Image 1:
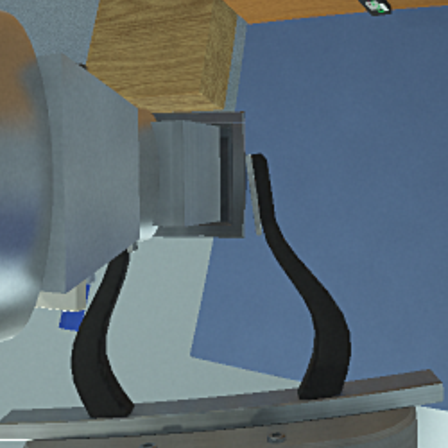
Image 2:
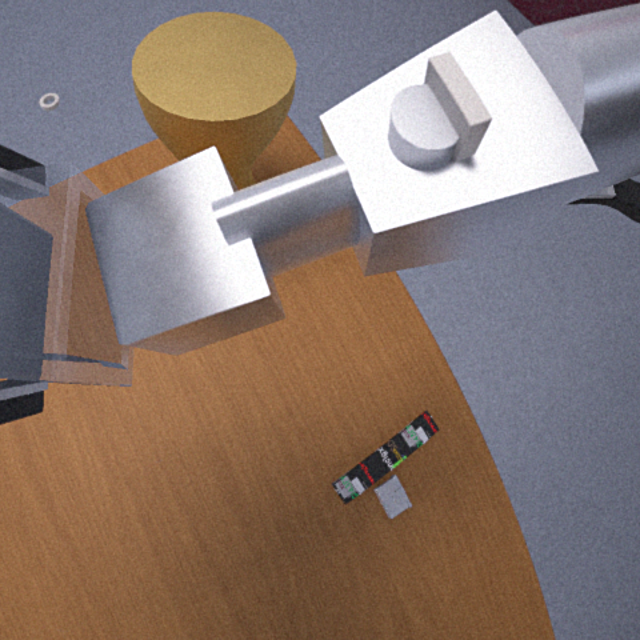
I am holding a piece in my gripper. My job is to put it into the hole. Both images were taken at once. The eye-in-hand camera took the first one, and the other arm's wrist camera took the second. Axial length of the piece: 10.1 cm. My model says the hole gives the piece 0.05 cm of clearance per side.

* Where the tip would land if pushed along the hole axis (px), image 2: (105, 288)
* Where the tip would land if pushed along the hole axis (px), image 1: (181, 175)
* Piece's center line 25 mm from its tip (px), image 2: (278, 230)
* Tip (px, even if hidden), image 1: (179, 174)
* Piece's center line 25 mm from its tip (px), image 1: (128, 174)
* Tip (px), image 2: (130, 287)
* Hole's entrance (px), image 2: (106, 289)

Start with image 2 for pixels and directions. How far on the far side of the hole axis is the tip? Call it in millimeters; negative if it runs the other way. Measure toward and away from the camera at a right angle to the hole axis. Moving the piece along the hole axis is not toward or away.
0
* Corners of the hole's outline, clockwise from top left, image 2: (82, 197), (133, 242), (126, 364), (69, 354)
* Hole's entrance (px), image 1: (182, 174)
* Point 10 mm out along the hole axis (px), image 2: (165, 288)
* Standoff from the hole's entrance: 4 mm

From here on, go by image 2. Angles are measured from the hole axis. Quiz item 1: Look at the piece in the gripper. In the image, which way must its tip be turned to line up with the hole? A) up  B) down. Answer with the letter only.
A

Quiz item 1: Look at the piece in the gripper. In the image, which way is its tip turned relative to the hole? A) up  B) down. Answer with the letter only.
B
